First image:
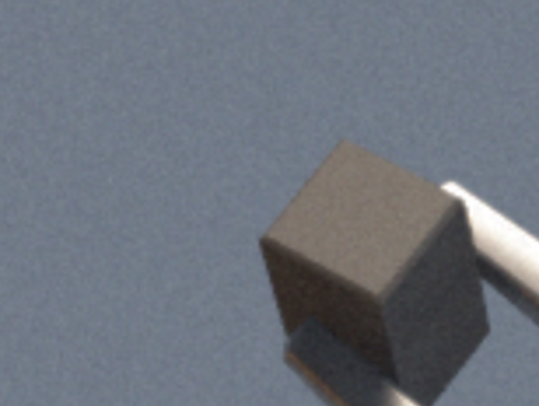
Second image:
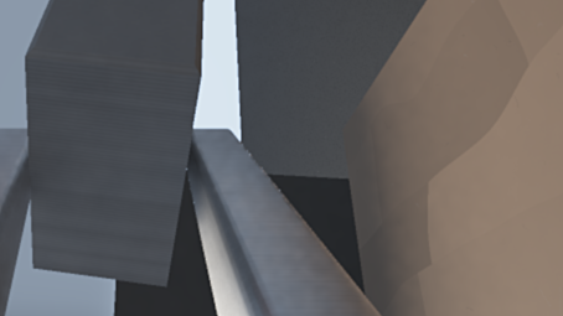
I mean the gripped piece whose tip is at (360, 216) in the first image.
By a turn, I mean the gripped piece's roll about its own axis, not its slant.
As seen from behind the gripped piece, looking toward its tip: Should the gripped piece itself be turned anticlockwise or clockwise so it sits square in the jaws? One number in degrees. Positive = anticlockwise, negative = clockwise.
7.3

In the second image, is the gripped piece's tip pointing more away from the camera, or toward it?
away

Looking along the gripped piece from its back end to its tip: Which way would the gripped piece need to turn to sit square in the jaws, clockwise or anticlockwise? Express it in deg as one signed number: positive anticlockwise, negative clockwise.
7.3
